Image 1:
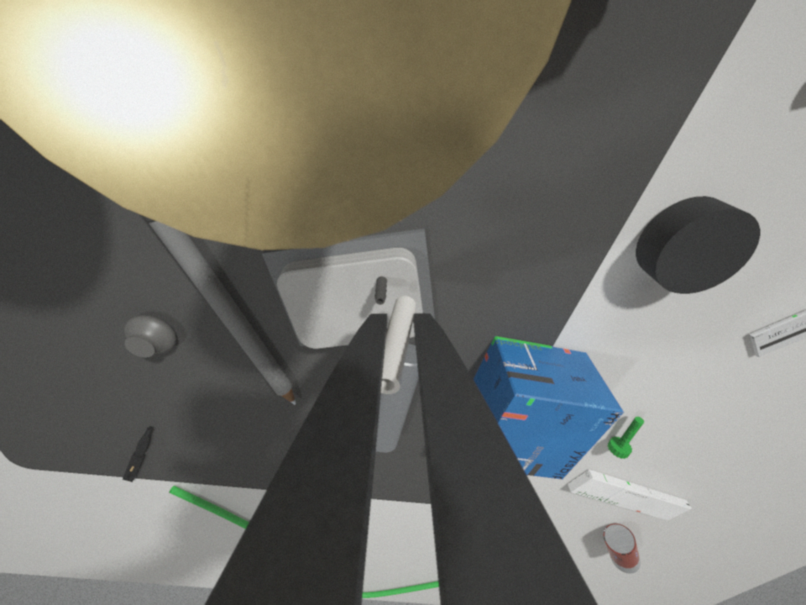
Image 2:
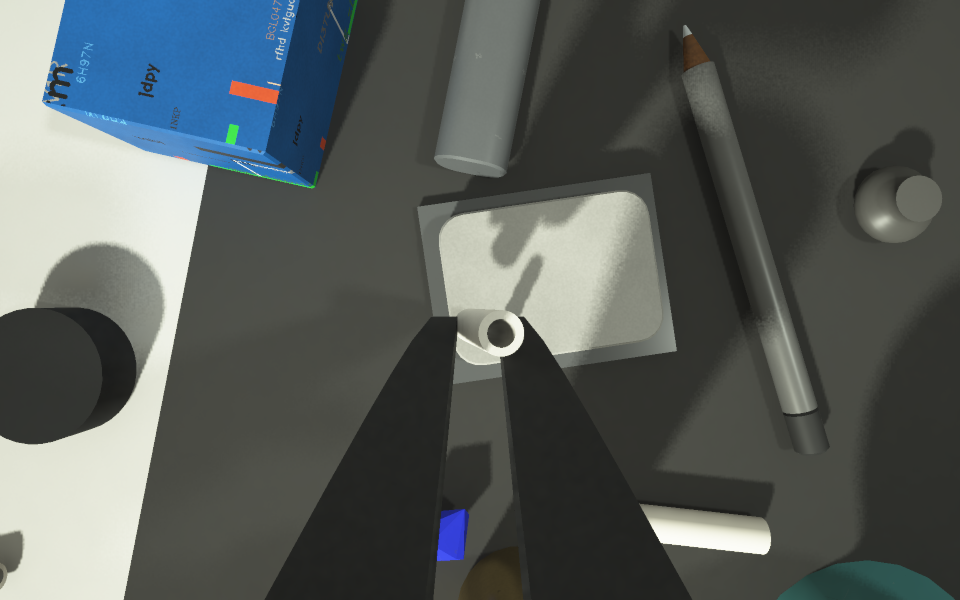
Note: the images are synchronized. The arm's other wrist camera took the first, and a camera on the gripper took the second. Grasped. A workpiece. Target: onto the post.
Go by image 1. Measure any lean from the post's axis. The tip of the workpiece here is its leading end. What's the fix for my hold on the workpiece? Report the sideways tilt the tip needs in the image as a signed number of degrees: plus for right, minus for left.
-9°
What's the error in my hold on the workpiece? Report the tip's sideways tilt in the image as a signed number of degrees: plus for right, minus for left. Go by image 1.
9°
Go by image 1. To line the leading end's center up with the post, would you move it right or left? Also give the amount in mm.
left, 11 mm
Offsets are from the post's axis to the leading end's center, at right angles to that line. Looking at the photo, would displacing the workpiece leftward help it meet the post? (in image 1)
Yes
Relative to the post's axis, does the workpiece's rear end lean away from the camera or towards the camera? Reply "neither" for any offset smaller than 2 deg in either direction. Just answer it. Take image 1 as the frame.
neither
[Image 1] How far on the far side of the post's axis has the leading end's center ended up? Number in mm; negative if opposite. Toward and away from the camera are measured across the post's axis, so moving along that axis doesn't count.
1
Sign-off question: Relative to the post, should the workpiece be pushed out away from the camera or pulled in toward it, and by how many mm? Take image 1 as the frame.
In toward the camera, 1 mm
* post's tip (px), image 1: (380, 301)
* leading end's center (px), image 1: (405, 304)
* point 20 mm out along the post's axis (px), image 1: (377, 331)
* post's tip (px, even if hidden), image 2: (508, 329)
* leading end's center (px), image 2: (469, 324)
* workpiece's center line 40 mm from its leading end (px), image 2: (497, 332)
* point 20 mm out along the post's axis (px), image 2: (512, 333)
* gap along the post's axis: 1 mm
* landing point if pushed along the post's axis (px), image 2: (469, 324)
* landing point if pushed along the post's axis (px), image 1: (405, 303)
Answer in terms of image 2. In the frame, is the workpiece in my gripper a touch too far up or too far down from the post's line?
up
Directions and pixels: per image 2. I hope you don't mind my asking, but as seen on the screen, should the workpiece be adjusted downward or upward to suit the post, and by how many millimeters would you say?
Downward, 1 mm
